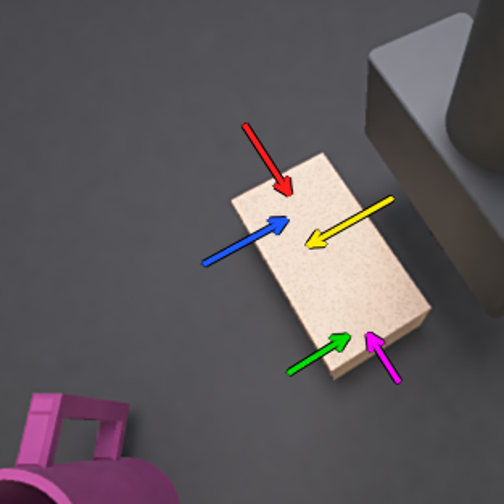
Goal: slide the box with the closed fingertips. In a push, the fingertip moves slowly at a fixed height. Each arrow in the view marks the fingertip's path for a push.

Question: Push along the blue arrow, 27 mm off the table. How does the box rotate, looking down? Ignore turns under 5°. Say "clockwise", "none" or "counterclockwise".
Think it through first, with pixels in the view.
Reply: The push goes from [204, 263] to [285, 220].
In the view, it goes mostly right.
The center of mass is at [328, 264].
The push's line passes above the center of mass.
Pushing right, above the center of mass, turns it clockwise.
Answer: clockwise
